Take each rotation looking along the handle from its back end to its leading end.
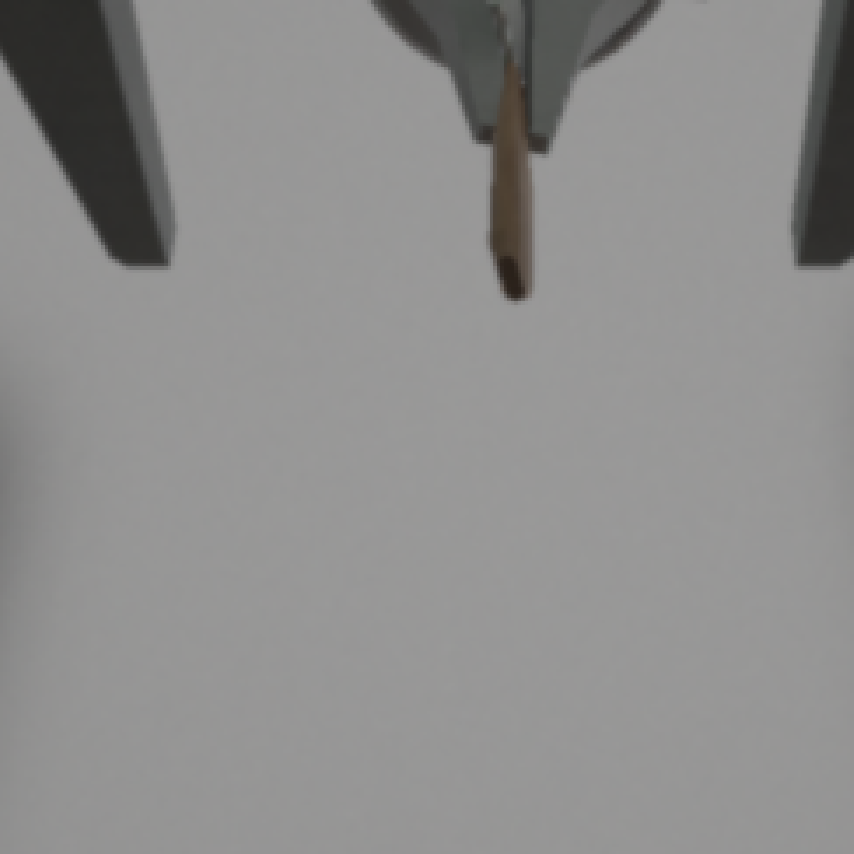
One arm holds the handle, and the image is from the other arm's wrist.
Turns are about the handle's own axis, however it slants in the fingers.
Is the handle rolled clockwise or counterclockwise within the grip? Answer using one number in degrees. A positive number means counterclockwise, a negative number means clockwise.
-24
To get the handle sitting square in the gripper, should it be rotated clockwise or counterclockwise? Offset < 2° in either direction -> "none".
Counterclockwise
